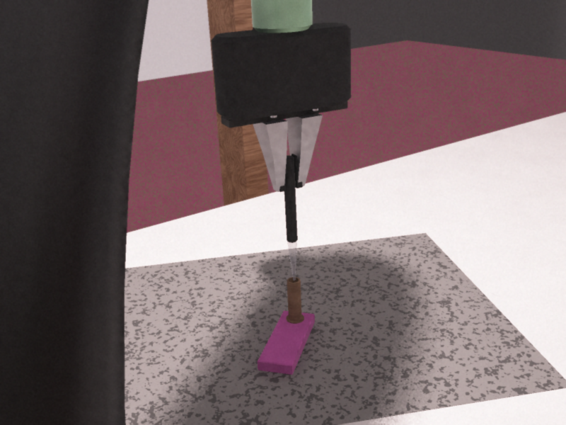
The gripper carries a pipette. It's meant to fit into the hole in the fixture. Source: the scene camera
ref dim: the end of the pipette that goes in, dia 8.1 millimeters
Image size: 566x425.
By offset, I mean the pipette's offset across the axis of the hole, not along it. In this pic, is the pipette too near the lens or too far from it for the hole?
Too near

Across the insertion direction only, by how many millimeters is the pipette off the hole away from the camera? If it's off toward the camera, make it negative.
-5.0 mm

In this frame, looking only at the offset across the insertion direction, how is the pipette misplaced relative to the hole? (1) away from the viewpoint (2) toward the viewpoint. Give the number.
2
